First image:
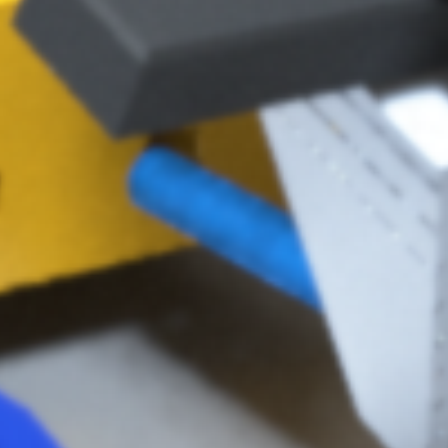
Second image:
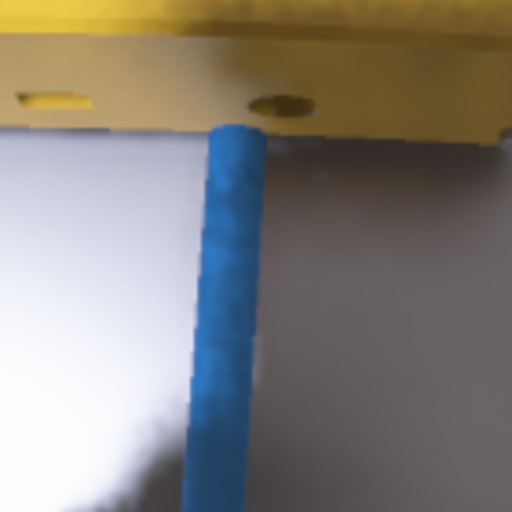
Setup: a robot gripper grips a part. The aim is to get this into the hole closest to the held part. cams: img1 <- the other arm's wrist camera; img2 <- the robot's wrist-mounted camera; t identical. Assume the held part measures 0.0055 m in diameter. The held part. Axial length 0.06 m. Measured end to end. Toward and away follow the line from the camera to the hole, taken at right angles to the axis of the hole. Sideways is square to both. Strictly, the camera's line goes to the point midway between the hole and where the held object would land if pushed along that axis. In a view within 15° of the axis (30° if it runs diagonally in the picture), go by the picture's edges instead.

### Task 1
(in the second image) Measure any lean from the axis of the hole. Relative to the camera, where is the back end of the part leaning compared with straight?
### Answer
Toward the camera
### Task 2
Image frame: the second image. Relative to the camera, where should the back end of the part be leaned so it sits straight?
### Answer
Away from the camera
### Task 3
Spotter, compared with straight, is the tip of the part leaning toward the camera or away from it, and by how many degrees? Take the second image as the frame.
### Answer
Away from the camera, 3.1°
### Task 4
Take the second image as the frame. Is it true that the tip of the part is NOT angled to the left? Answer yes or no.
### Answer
yes
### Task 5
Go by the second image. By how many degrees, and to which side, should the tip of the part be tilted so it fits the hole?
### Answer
2.0° to the left
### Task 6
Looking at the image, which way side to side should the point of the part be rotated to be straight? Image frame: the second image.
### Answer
Left
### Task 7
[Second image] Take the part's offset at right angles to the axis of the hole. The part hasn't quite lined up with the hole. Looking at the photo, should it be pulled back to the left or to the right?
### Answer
It should be pulled back to the right.
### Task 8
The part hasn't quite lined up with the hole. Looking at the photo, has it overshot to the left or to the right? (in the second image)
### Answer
It has overshot to the left.
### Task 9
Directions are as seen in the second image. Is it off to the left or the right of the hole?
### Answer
left
